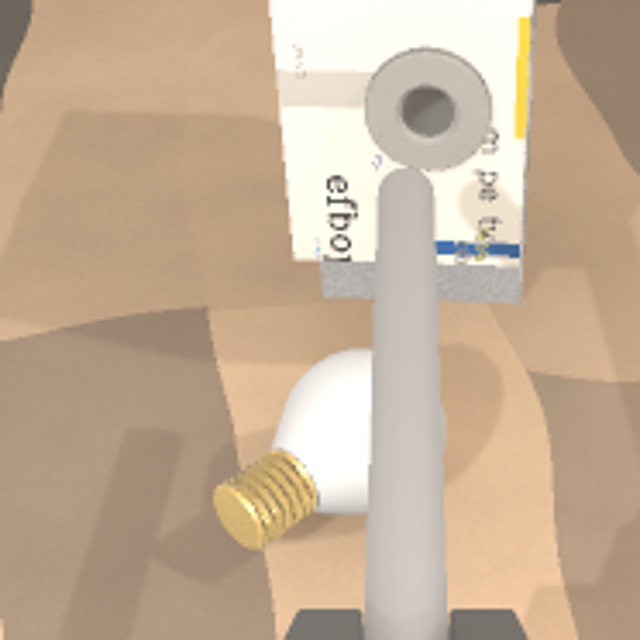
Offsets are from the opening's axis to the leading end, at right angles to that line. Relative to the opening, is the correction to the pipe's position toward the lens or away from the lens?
Away from the lens

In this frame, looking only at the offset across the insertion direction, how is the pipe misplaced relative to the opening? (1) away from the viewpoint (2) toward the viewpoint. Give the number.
2

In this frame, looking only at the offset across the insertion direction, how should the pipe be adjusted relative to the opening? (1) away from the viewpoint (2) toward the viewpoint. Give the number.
1

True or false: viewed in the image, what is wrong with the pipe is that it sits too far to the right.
False

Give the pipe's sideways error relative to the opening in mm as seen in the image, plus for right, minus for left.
-1.3 mm

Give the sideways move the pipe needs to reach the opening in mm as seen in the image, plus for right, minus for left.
+1.3 mm

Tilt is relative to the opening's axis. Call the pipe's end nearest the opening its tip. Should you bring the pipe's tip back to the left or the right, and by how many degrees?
The right, 4°

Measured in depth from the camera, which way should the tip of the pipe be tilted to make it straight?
Toward the camera

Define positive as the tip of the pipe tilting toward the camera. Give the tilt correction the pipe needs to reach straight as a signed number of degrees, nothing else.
7

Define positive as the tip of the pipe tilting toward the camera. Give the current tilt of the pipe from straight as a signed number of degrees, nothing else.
-7
